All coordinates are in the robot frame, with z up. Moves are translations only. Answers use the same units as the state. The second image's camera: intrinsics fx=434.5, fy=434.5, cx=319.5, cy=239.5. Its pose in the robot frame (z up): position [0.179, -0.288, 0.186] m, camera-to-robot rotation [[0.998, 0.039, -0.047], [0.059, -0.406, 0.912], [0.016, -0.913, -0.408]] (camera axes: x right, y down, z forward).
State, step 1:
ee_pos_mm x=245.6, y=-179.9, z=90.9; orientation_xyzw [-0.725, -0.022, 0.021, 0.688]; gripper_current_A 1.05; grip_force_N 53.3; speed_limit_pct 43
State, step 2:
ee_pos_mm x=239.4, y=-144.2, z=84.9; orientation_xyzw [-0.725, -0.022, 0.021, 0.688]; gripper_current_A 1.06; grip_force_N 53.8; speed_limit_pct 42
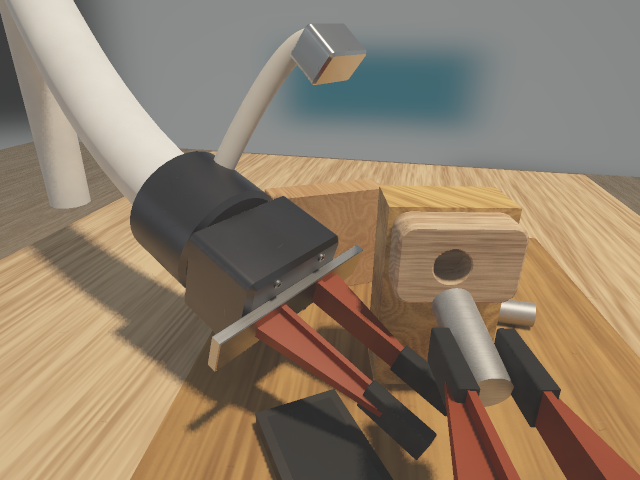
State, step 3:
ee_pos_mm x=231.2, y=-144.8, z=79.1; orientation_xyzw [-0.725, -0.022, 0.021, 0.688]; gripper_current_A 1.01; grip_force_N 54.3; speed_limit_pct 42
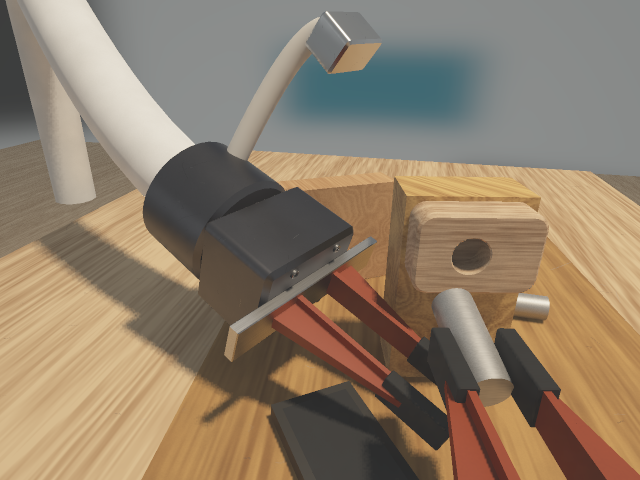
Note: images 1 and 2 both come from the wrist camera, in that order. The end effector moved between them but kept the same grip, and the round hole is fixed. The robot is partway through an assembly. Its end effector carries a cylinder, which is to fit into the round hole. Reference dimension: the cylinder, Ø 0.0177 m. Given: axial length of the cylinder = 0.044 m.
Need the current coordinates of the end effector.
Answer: x=231.2, y=-144.8, z=79.1
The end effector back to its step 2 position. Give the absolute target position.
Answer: x=239.4, y=-144.2, z=84.9
